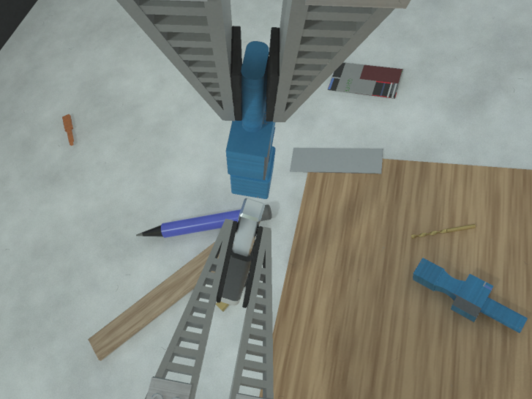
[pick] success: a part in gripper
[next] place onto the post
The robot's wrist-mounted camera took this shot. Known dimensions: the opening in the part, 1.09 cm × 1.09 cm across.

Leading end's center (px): (252, 179)
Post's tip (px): (252, 208)
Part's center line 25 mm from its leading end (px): (253, 154)
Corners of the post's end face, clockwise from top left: (246, 198), (262, 203), (258, 218), (242, 213)
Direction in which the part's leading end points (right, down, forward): [-0.04, 0.36, 0.93]
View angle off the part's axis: 22.8°
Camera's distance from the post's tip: 24.2 cm
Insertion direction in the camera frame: [-0.14, 0.45, 0.88]
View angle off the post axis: 26.1°
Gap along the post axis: 25.9 mm
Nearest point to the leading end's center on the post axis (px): (259, 182)
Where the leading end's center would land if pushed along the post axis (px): (246, 206)
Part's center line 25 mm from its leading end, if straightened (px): (259, 148)
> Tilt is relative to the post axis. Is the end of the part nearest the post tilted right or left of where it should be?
right
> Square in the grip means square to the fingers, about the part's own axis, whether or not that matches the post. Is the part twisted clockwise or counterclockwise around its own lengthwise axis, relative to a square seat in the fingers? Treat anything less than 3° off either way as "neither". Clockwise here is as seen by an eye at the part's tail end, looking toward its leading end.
Clockwise
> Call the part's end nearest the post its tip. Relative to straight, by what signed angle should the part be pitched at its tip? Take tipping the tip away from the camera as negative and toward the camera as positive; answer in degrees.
+6.9°
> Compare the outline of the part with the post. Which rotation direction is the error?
Counterclockwise
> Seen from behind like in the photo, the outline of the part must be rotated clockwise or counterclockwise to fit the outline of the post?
clockwise
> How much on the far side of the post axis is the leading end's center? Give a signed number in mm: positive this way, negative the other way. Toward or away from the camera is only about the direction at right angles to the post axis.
+0.5
